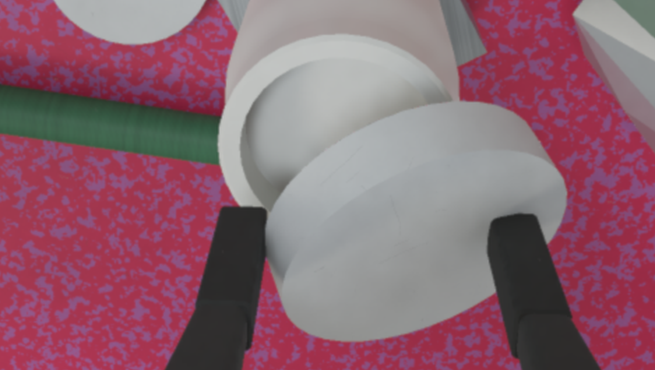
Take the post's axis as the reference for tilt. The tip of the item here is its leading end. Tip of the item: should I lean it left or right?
Right.

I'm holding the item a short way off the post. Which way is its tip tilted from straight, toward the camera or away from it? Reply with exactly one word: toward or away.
toward

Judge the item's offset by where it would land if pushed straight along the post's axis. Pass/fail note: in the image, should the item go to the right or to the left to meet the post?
To the left

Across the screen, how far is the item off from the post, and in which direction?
11.6 mm to the right

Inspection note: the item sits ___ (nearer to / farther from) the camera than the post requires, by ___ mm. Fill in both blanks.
Farther from, 3.5 mm

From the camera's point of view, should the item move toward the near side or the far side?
Toward the near side.
